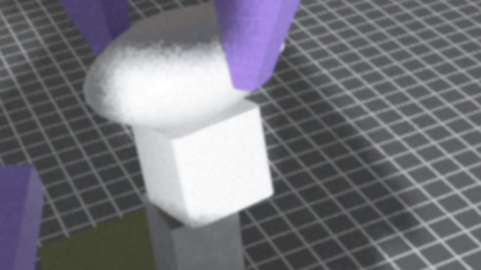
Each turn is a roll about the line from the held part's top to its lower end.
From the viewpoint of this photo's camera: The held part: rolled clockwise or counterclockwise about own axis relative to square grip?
clockwise
